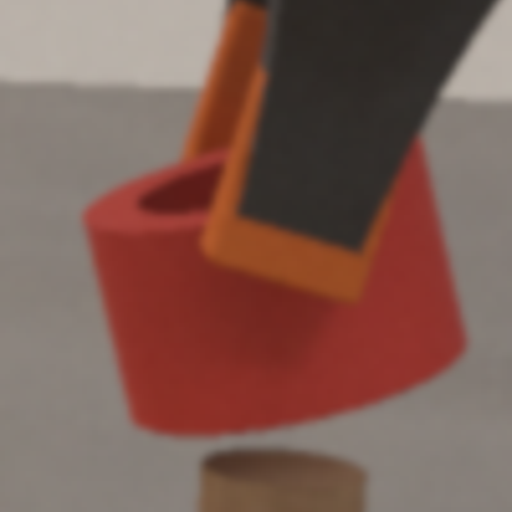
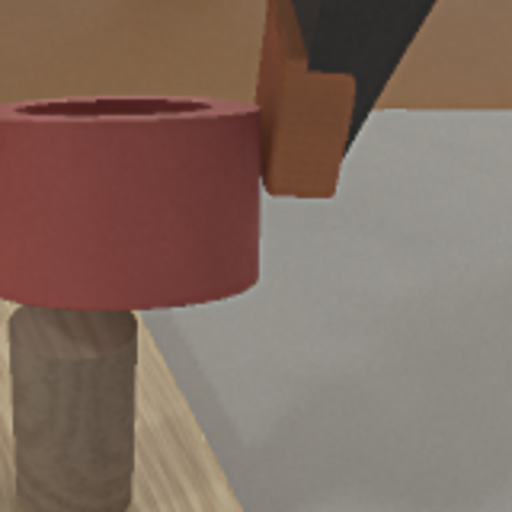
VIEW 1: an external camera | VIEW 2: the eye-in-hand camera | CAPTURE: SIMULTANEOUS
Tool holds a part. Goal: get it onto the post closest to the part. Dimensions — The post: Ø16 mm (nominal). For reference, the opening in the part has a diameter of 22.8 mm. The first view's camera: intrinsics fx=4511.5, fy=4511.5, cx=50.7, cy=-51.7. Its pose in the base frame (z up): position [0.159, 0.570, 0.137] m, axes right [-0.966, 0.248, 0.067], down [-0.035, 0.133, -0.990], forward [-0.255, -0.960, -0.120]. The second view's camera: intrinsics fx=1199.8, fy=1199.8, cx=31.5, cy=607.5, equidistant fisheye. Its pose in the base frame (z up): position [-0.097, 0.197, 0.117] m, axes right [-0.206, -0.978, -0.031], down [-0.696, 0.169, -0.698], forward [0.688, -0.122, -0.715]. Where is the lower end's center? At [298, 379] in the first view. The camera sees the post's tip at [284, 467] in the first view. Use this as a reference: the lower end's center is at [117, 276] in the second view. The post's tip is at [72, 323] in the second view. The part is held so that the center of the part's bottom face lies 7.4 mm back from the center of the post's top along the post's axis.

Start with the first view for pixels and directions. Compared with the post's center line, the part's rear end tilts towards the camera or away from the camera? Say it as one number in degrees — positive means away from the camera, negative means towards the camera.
-3

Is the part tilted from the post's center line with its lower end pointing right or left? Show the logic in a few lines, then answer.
Lower end at [298, 379]
10 mm back along its center line: [276, 281]
If it were straight, that would be at [306, 278]
The difference has a component of 30.2 px left
At about 10.42 px/mm, that's 30.2 / 10.42 = 2.9 mm
Its rear end leans asin(2.9 / 10) = 17° that way, so its lower end points right
=> right

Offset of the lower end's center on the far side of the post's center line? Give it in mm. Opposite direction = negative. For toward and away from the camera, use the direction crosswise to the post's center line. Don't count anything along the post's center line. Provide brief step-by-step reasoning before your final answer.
The first view: lower end at [298, 379], post at [284, 467]
The second view: lower end at [117, 276], post at [72, 323]
Let g be the gap along the axis, d the offset away from the first view's camera, and s the offset to the right in the first view
s ≈ 0.8 mm
In the first view it looks 8.5 mm out along the axis: 0.97 g + 0.23 d = 8.5
In the second view it looks 5.4 mm across the axis (right is positive): 1.0 d - 0.09 s = 5.4
Solving: g = 7.5 mm, d = 5.5 mm
=> 5.5
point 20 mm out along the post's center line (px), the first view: [299, 262]
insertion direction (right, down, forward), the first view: [-0.07, 0.99, 0.12]
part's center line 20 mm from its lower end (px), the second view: [113, 109]
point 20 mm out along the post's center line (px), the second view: [70, 177]
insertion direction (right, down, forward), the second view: [0.03, 0.70, 0.72]
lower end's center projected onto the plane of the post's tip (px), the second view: [117, 329]
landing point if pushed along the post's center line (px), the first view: [293, 455]
